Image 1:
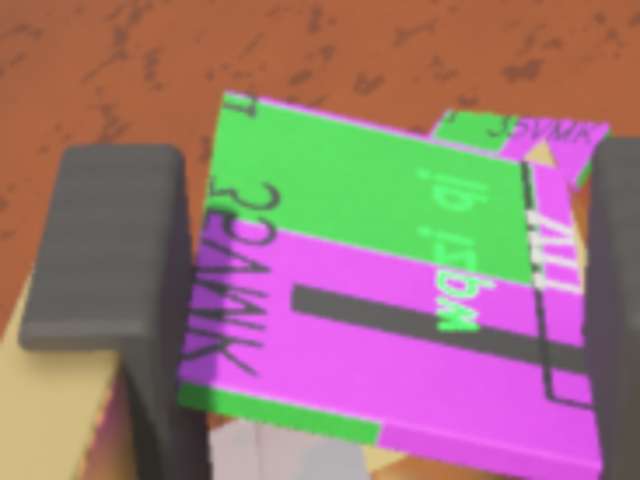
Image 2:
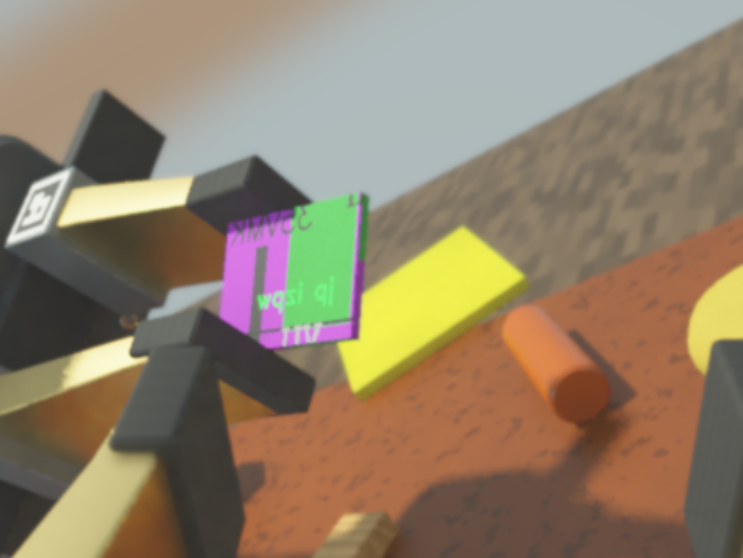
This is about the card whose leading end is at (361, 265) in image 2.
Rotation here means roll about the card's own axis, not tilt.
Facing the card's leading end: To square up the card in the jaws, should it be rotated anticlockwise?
No

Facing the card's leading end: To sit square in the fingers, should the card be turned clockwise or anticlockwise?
Clockwise

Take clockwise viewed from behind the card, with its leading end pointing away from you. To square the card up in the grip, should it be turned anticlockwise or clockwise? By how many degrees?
16° anticlockwise

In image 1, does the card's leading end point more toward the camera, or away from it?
Away
